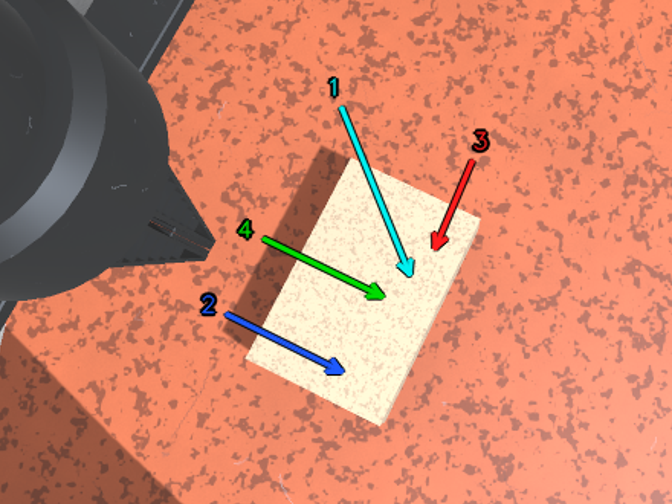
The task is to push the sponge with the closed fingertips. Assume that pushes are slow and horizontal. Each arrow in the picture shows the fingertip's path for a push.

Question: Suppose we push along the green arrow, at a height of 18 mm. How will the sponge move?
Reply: It slides along with almost no turn.
